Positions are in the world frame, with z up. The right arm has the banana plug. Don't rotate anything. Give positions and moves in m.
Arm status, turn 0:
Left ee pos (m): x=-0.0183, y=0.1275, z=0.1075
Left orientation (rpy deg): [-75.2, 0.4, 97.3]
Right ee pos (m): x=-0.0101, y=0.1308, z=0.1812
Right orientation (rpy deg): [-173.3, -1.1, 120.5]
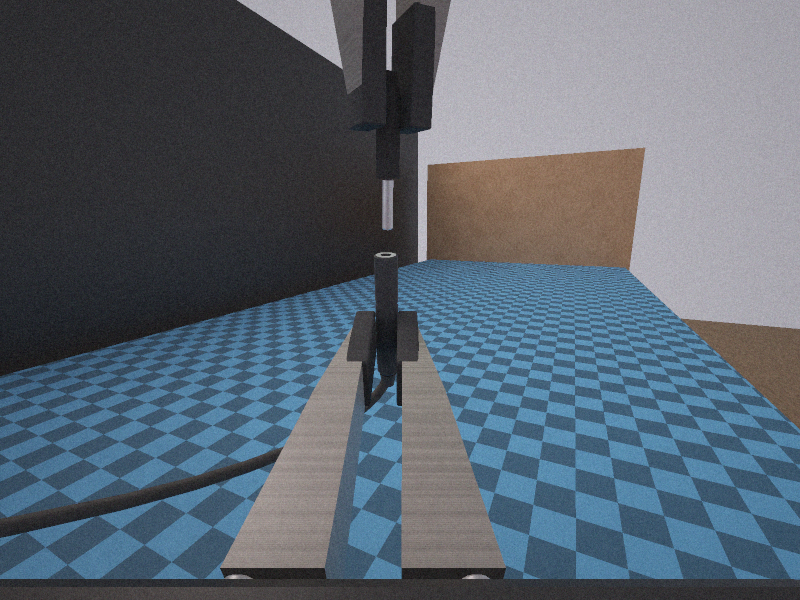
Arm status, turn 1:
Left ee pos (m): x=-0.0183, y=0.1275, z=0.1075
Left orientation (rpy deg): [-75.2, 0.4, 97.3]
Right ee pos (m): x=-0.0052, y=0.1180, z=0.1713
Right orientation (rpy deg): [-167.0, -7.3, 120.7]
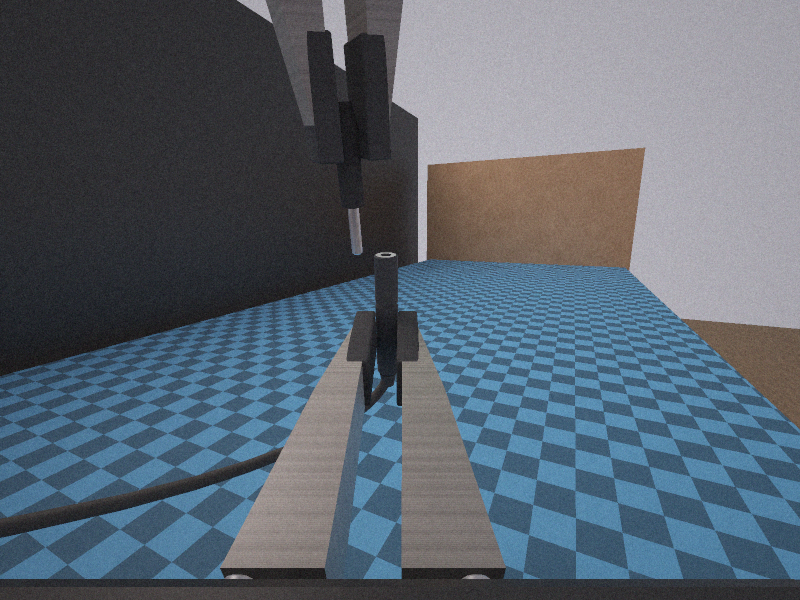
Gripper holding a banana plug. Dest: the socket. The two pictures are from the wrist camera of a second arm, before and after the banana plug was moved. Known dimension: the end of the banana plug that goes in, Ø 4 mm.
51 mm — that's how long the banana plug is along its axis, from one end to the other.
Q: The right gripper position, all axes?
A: x=-0.0052, y=0.1180, z=0.1713
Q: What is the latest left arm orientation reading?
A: [-75.2, 0.4, 97.3]
